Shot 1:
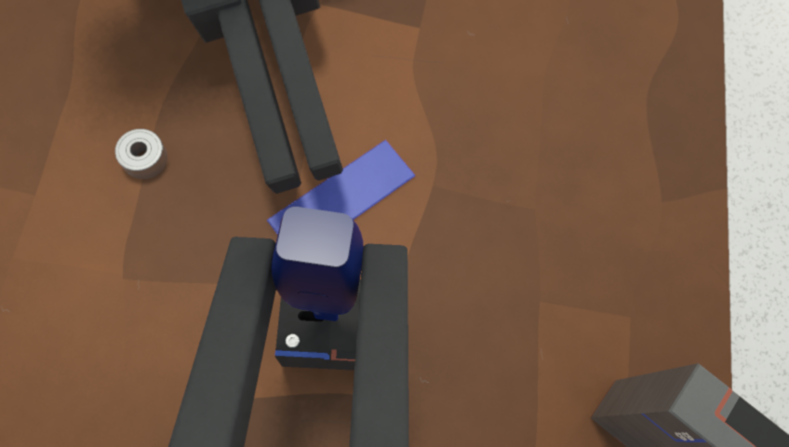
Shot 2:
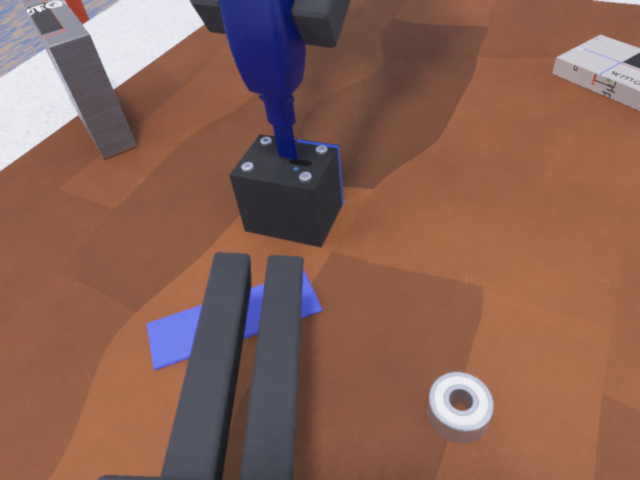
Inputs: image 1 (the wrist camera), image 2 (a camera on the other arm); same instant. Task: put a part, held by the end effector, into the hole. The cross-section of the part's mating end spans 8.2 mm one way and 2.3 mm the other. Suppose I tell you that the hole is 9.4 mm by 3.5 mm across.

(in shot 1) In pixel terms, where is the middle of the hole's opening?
(311, 316)

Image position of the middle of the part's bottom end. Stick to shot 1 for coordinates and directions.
(326, 316)

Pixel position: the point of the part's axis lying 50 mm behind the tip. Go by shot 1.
(320, 272)

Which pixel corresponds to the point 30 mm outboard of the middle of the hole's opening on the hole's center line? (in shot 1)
(308, 298)

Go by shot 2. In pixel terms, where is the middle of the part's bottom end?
(287, 156)

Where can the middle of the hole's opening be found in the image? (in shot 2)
(300, 162)

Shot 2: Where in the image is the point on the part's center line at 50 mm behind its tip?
(266, 35)

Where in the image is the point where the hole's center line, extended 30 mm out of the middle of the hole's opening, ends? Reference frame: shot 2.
(290, 93)

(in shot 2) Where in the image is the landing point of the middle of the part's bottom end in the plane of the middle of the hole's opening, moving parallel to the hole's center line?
(288, 160)

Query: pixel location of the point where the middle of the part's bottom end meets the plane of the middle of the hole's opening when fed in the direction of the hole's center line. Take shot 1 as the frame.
(326, 317)

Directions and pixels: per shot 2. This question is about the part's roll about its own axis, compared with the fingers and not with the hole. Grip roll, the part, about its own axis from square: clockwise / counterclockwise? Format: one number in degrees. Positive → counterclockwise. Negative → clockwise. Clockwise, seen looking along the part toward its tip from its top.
-5

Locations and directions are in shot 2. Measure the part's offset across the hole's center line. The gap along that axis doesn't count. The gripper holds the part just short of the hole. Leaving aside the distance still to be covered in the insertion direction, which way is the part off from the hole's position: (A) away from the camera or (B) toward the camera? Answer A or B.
A

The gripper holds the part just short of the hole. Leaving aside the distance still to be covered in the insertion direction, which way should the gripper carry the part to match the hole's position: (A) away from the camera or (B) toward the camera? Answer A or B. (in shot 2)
B

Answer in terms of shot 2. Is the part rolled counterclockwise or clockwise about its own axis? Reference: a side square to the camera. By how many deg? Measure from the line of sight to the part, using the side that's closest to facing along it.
clockwise, 35°

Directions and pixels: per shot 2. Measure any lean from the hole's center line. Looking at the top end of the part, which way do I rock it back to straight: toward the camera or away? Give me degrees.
Away from the camera, 4°

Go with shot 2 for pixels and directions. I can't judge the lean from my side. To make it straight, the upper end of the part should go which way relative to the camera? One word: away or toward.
away

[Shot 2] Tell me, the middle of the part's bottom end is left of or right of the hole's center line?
left

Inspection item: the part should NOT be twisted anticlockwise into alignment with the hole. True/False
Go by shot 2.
False

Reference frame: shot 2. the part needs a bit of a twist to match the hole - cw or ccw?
ccw

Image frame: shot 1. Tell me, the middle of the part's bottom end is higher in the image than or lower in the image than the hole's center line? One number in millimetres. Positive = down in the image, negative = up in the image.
0.4

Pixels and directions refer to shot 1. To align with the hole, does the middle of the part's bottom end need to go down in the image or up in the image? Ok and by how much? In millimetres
up, 0.4 mm
